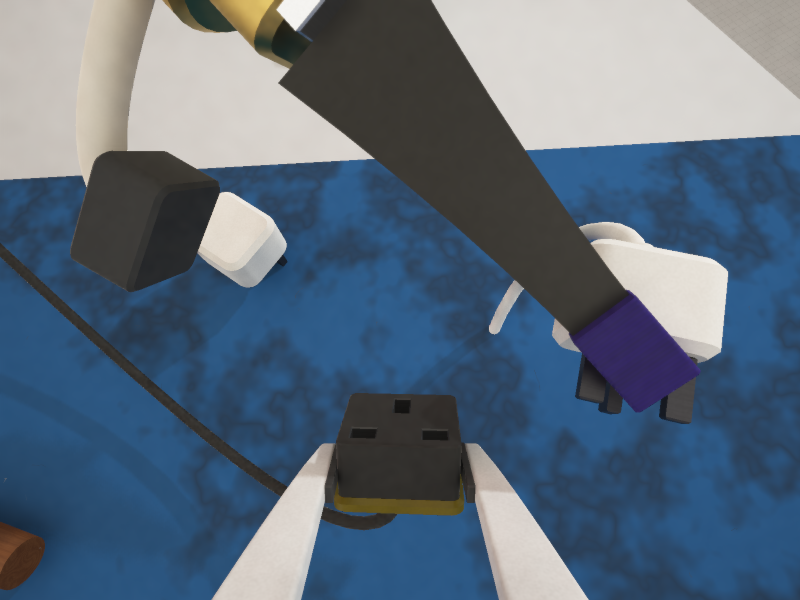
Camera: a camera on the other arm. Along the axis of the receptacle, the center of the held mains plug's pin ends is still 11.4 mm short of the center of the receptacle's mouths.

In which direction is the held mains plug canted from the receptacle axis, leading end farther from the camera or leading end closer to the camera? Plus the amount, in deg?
32.8° closer
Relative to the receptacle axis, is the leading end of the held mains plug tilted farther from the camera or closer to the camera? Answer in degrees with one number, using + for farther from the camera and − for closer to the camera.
-32.8
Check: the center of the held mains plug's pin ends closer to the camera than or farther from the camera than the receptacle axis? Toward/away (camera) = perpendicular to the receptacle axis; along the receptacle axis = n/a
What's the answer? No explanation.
Closer
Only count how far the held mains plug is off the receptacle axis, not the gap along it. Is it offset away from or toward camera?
Toward
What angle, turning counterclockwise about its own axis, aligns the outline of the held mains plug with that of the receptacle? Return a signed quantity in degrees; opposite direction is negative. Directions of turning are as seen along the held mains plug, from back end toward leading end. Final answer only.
+5.3
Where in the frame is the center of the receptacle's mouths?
(400, 417)
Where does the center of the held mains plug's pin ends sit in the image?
(618, 412)
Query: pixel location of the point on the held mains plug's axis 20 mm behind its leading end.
(627, 344)
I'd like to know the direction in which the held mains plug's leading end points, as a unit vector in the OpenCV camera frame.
[-0.24, 0.94, -0.23]
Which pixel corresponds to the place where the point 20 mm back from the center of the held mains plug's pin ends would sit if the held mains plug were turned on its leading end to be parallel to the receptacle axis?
(627, 346)
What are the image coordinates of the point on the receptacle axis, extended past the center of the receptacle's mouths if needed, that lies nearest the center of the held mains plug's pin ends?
(400, 385)
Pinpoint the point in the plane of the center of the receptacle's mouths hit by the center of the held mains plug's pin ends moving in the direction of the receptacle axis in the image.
(612, 447)
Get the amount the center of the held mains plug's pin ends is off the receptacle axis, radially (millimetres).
64.0
